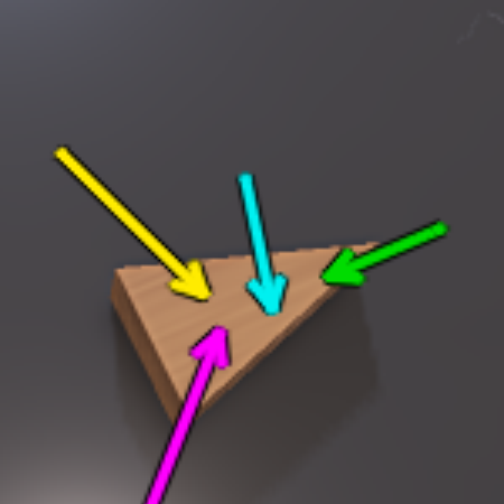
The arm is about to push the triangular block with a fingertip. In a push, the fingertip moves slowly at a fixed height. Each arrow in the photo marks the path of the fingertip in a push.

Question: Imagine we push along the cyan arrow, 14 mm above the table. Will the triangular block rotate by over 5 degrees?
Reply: Yes.
